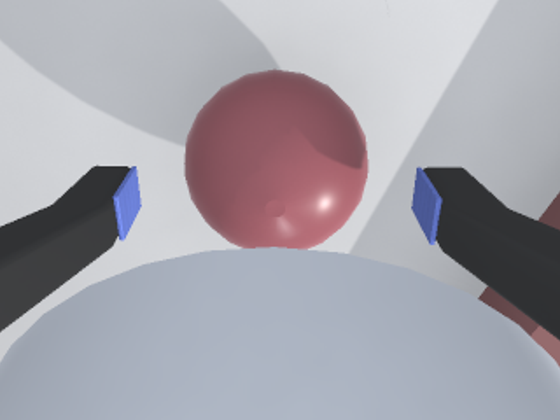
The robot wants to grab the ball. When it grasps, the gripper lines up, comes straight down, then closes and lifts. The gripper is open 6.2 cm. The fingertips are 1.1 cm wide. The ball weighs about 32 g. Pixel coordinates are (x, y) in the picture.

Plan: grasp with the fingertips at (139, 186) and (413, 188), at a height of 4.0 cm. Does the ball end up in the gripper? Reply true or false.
false
